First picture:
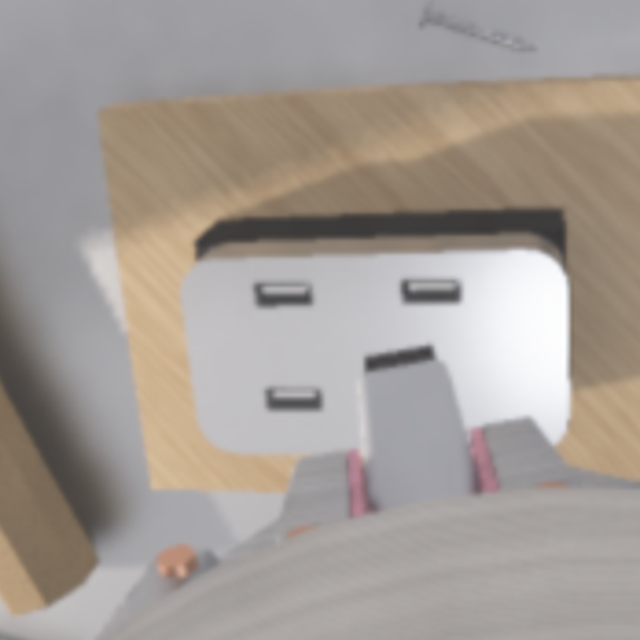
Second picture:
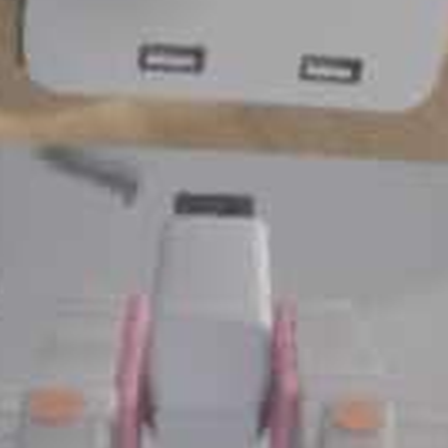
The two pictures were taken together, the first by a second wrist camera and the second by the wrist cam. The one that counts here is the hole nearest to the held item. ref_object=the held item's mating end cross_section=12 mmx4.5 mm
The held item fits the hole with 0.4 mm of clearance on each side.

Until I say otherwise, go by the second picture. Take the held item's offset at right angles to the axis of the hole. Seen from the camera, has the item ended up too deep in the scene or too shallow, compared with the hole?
Too deep
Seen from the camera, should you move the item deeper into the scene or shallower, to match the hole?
Shallower
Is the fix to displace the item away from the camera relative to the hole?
No
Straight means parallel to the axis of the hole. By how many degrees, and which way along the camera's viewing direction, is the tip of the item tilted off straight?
7° away from the camera
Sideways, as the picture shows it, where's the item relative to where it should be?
Too far left
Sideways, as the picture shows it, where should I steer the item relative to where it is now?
Further right
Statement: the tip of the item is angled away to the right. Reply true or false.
true
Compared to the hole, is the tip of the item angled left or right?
Right.
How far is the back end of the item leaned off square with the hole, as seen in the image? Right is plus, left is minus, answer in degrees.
-9°
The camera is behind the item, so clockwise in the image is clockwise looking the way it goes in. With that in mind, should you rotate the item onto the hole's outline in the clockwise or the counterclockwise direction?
Rotate it in the clockwise direction.
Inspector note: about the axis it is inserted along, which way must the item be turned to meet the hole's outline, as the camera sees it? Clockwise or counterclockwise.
clockwise
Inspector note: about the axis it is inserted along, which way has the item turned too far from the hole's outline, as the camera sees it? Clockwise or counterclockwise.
counterclockwise
